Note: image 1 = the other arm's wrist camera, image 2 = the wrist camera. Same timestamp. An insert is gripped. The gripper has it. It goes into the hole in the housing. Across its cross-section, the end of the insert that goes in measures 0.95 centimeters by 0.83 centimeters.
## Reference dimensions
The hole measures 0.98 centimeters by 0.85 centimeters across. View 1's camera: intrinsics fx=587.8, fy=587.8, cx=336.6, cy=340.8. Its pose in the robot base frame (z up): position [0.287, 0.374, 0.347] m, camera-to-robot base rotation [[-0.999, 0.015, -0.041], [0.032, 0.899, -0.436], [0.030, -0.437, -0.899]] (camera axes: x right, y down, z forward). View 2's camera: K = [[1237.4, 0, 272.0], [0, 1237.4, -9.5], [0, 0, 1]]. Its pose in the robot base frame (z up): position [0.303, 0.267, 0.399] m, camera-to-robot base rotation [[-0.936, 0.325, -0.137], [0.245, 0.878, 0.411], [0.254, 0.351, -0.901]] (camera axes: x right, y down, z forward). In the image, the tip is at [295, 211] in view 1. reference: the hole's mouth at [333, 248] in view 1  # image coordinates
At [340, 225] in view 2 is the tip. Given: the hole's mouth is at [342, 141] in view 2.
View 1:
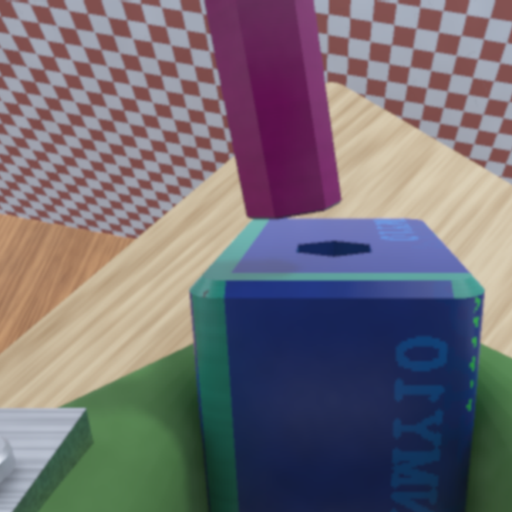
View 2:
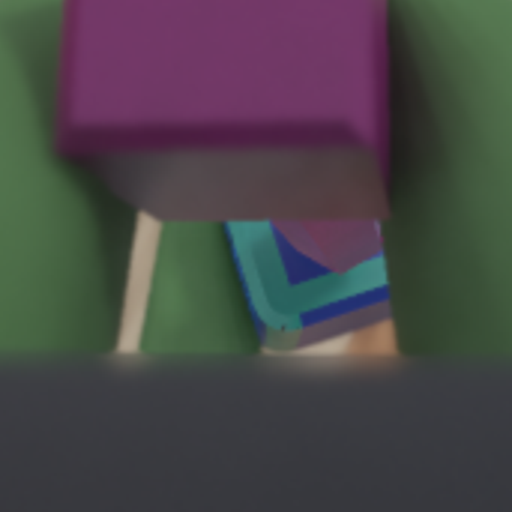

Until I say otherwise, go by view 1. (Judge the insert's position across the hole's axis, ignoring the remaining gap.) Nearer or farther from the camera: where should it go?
farther
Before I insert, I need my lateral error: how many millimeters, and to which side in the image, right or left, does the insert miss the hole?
4.0 mm, left
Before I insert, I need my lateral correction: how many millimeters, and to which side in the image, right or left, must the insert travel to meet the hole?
4.0 mm, right
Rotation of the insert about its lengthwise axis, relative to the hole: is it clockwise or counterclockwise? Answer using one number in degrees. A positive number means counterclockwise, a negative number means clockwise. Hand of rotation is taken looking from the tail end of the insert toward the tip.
-18.6
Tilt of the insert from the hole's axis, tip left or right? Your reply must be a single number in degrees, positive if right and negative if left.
8.3
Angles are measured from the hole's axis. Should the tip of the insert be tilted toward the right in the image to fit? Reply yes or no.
no
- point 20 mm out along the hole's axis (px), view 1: [333, 55]
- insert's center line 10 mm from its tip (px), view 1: [276, 102]
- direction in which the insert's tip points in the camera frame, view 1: [0.15, 0.93, 0.33]
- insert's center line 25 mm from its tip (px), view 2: [315, 180]
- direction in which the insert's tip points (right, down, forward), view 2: [0.13, 0.32, 0.94]
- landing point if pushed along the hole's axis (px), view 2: [336, 234]
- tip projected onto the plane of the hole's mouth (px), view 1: [296, 265]
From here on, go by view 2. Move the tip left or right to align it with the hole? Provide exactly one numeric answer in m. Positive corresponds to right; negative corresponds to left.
0.0008
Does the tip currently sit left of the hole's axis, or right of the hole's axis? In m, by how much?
0.0008 m left
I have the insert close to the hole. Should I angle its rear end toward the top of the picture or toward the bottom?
Top
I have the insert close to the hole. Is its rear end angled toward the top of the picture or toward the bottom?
Bottom
